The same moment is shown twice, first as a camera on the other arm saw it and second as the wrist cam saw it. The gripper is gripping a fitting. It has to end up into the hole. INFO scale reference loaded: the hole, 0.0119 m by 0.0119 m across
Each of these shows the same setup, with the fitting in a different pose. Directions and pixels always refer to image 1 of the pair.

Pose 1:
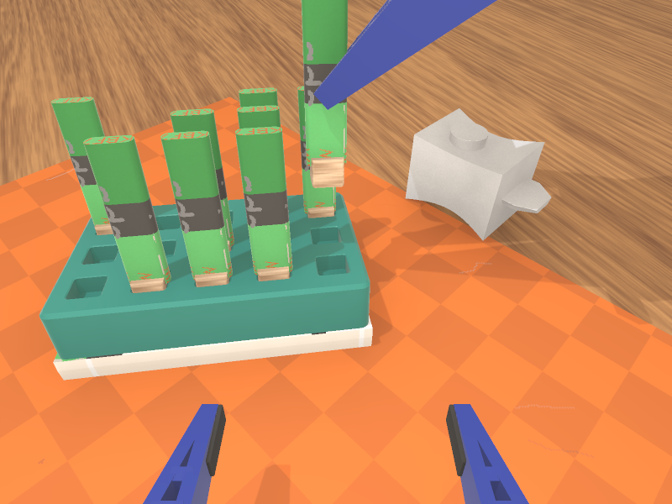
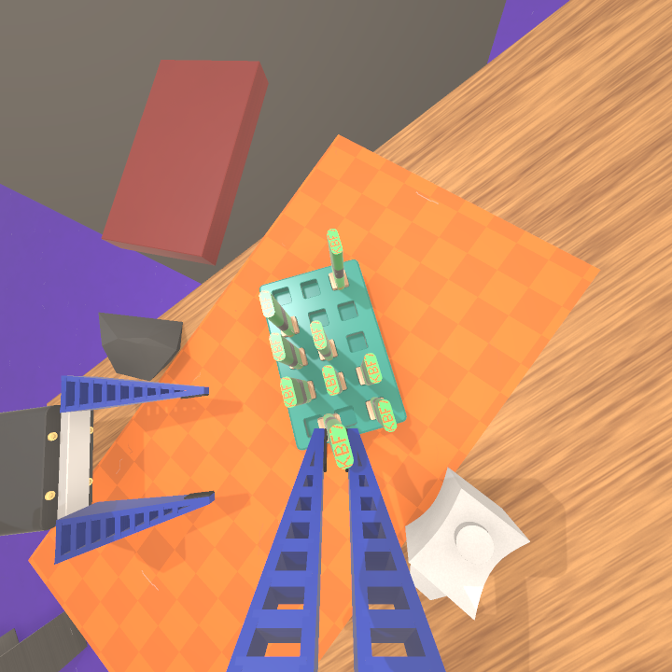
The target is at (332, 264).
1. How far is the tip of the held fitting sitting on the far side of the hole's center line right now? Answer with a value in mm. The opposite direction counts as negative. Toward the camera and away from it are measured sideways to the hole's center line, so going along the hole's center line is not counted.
12.2
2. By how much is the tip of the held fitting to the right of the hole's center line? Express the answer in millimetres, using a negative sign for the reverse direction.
-1.5
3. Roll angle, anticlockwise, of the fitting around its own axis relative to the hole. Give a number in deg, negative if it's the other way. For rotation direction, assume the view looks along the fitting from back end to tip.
-0.6
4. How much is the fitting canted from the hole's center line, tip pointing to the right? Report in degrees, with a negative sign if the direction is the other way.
-0.5
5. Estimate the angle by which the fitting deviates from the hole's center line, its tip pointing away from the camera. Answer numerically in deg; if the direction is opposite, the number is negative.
-7.5

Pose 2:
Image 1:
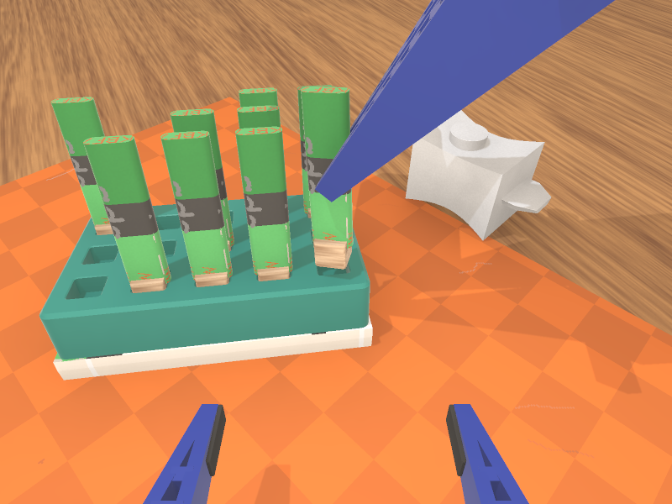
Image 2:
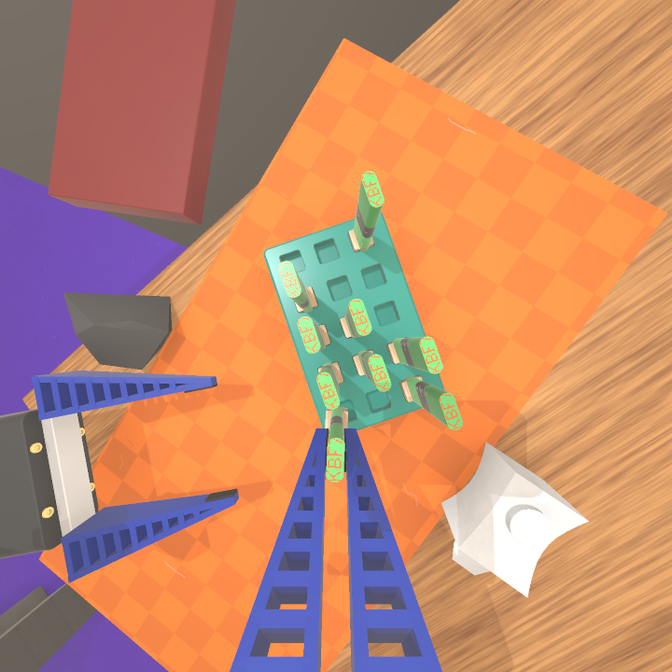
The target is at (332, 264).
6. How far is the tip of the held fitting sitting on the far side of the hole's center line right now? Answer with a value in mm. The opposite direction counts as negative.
-4.3
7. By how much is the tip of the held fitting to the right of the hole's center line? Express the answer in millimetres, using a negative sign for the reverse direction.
0.6
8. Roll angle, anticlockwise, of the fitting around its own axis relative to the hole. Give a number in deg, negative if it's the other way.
-21.7
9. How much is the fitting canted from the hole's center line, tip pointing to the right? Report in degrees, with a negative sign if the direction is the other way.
1.8
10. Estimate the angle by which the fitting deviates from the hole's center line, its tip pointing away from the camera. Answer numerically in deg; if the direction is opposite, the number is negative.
0.0

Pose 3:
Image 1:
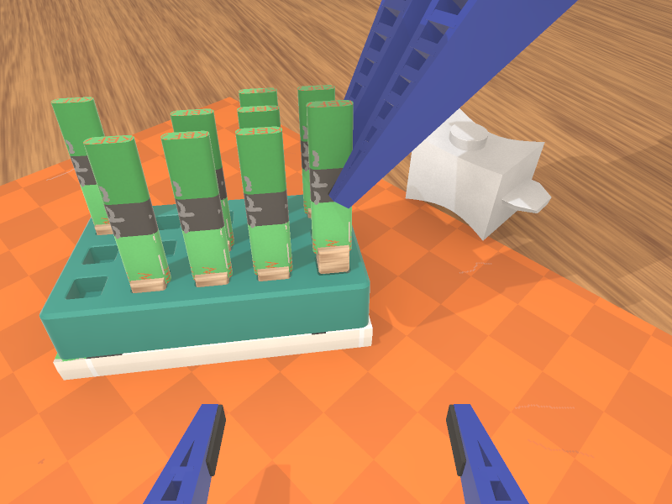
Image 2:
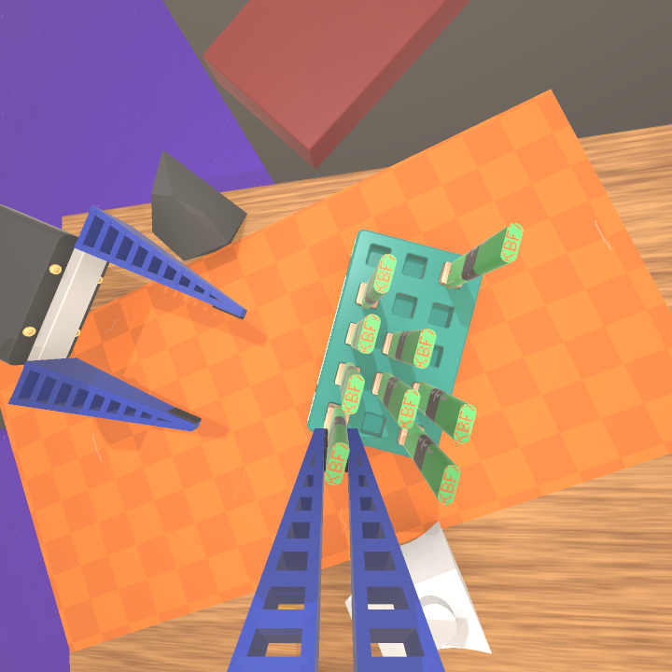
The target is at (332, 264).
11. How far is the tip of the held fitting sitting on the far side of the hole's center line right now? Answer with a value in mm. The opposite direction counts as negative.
-0.1
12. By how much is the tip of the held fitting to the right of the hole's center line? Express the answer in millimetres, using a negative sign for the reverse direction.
0.0
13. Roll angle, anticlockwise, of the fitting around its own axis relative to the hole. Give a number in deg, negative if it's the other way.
0.0
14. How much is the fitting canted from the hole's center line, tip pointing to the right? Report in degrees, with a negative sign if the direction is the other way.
0.0
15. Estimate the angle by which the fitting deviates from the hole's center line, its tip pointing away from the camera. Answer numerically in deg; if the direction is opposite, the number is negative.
0.0

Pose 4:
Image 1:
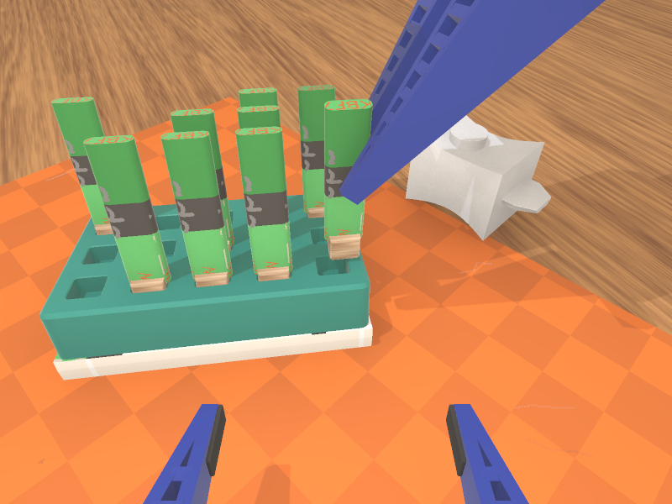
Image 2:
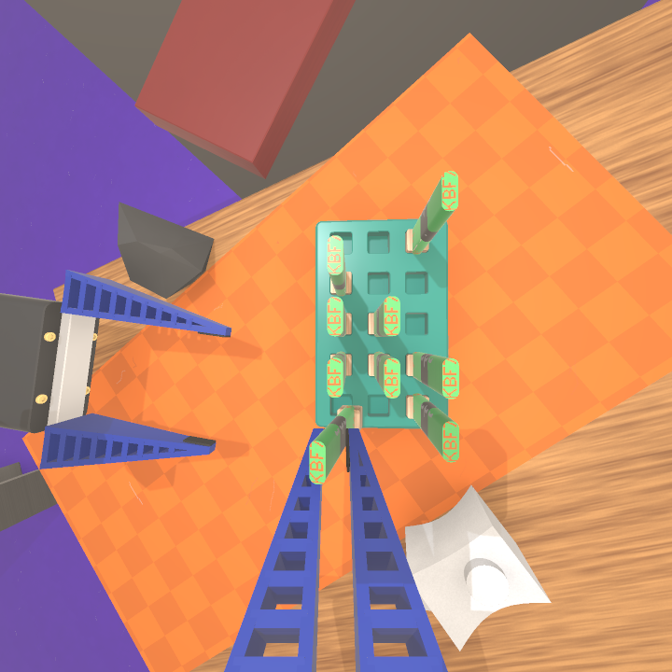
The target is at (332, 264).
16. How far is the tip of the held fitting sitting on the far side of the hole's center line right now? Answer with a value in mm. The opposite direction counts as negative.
6.8
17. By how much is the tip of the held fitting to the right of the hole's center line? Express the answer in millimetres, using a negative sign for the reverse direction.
4.0
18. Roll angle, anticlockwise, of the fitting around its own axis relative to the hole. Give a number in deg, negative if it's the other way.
0.0
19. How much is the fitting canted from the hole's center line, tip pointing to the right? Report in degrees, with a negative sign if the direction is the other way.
-1.5
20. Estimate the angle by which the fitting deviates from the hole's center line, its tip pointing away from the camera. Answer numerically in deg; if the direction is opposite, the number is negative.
10.7

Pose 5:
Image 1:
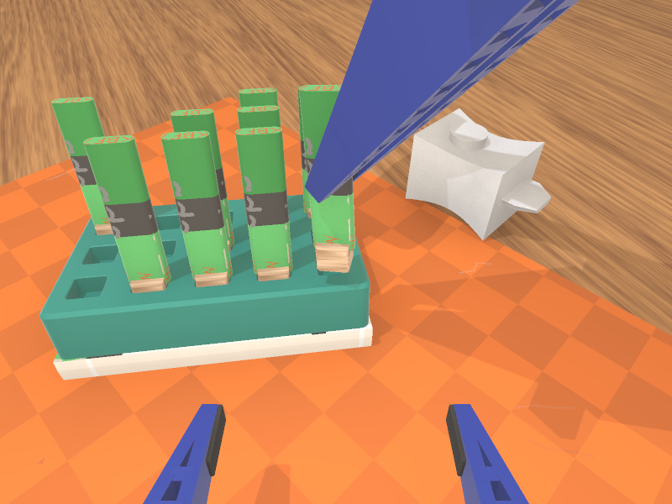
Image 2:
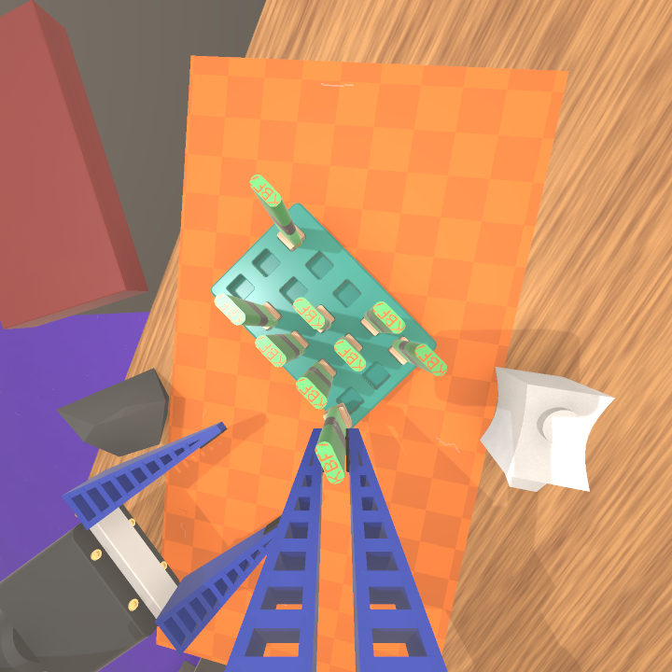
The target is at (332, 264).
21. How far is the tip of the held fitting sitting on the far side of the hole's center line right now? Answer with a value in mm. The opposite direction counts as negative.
-9.1
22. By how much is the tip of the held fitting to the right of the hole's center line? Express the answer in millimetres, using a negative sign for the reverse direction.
1.3
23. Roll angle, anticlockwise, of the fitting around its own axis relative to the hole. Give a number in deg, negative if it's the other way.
-18.6
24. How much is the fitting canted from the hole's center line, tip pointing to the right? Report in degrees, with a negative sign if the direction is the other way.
2.6
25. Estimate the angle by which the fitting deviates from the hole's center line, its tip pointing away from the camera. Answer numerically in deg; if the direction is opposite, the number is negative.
-0.4

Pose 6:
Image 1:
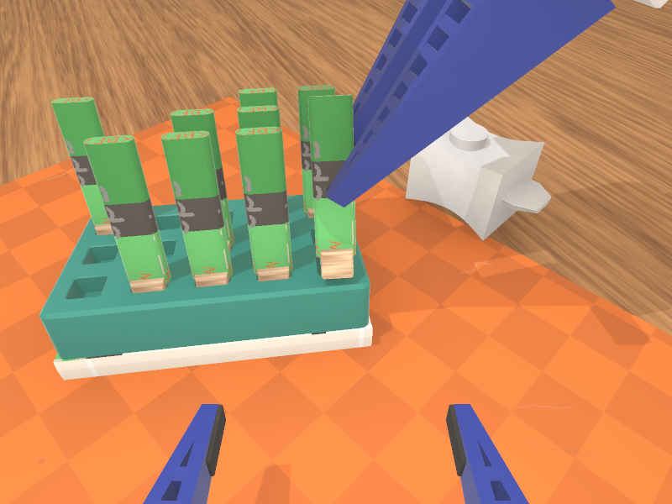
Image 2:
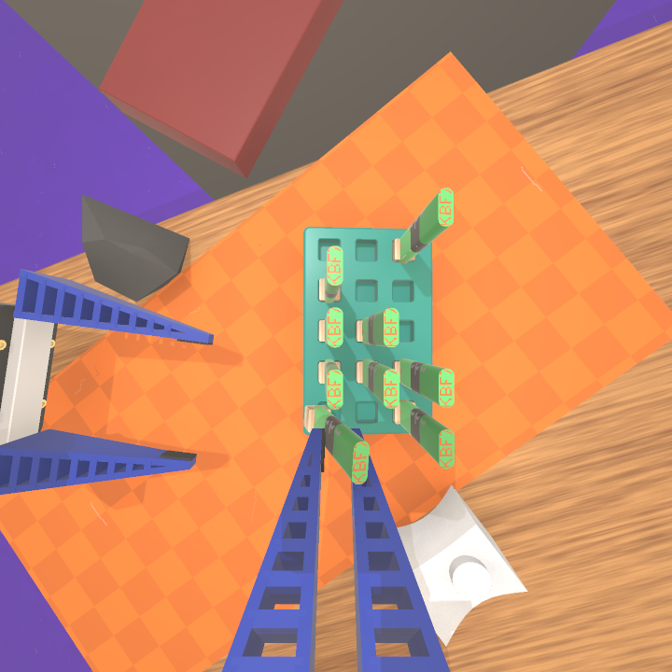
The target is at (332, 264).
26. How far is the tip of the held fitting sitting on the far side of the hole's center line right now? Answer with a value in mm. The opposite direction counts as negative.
-8.0
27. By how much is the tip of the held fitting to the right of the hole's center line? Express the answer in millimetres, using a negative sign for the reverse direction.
1.7
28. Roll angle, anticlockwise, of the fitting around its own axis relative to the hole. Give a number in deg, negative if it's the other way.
-4.2
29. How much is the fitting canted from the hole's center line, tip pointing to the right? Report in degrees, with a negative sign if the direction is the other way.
1.4
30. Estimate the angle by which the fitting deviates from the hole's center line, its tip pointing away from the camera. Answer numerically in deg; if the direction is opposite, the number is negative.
-15.3
